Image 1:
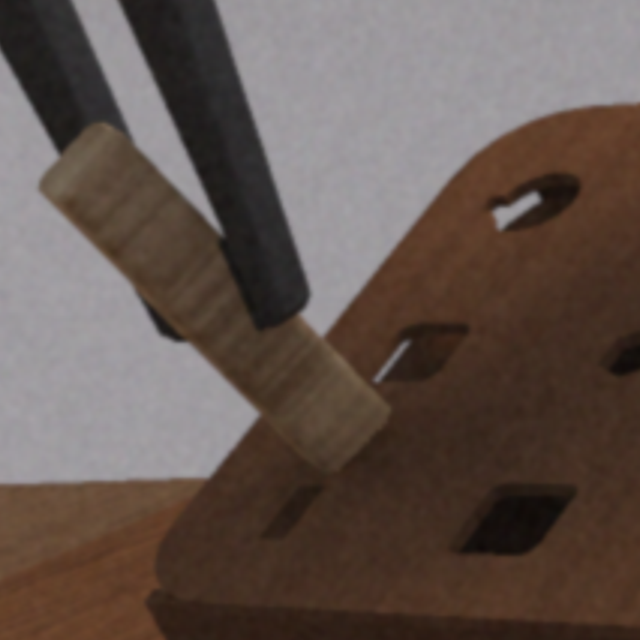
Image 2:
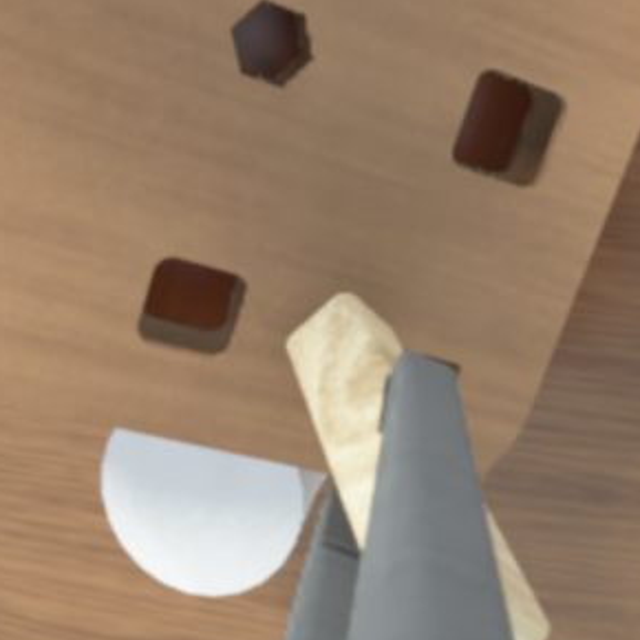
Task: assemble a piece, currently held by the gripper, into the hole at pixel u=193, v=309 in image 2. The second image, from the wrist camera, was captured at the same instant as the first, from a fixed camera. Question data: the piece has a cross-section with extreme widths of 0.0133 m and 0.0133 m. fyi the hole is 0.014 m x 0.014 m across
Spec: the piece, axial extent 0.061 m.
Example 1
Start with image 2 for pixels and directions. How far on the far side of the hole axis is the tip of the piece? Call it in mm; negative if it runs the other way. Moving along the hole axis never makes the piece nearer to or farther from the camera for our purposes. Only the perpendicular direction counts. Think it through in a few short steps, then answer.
Image 2: leading end at [340, 338], hole at [193, 309]
Image 1: leading end at [348, 435], hole at [417, 352]
Let g be the gap along the axis, d the offset away from image 2's camera, and s the offset to the right in image 2
s ≈ 19.7 mm
In image 2 it looks 5.8 mm out along the axis: 0.29 g + 0.93 d - 0.22 s = 5.8
In image 1 it looks -6.5 mm out along the axis: 0.87 g + 0.11 d - 0.48 s = -6.5
Solving: g = 2.1 mm, d = 10.2 mm
So: 10.2

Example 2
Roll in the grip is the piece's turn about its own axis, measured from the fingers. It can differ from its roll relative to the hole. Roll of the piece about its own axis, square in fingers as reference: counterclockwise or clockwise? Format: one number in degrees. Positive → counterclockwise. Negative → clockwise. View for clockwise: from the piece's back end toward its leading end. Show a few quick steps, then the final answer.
Across its leading end, its midline runs from [311, 364] to [369, 313]
Square in the fingers, that would run from [324, 370] to [356, 306]
So it's rolled about 25° clockwise
So: -25

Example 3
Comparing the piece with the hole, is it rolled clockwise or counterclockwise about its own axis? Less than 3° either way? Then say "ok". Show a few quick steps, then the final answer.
Across its leading end, its midline runs from [311, 364] to [369, 313]
Matched to the hole, that would run from [326, 370] to [354, 305]
So it's rolled about 28° clockwise
So: clockwise

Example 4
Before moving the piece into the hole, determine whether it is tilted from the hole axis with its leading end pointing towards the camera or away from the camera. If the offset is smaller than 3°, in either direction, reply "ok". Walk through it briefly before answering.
Leading end at [340, 338]
20 mm back along its center line: [375, 416]
If it were straight, that would be at [363, 385]
The difference has a component of 35.1 px away from the camera
At about 6.71 px/mm, that's 35.1 / 6.71 = 5.2 mm
Its back end leans asin(5.2 / 20) = 15° that way, so its leading end points towards the camera
So: towards
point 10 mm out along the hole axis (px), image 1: [391, 300]
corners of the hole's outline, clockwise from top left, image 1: [403, 323], [477, 322], [431, 381], [357, 381]
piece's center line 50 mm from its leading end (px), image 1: [129, 212]
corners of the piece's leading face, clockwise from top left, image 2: [284, 342], [344, 290], [393, 334], [336, 384]
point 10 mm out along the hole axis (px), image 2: [194, 330]
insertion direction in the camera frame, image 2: [-0.26, -0.32, 0.91]
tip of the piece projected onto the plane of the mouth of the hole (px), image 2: [338, 334]
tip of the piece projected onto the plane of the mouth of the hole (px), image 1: [354, 446]

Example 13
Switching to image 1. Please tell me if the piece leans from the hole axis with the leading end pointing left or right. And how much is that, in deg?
right, 15°

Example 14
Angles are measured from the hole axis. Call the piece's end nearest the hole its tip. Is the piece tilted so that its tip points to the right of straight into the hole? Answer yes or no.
yes

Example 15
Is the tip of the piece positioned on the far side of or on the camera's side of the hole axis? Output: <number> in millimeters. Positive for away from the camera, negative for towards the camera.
-16.7

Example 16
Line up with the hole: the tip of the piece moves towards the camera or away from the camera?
away
